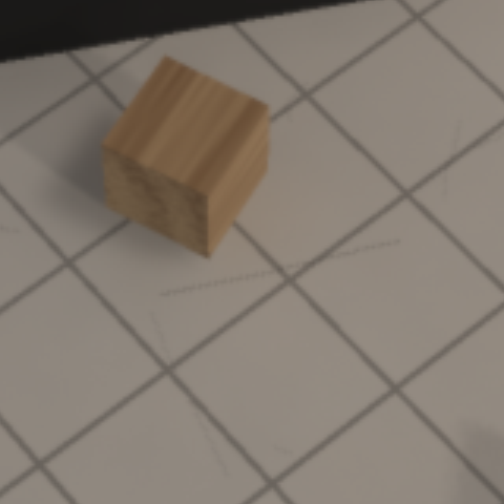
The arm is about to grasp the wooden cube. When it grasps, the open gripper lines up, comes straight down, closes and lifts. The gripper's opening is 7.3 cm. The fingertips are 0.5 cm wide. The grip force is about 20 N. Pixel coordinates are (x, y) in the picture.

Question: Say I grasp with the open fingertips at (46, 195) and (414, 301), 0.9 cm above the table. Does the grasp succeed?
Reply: No.
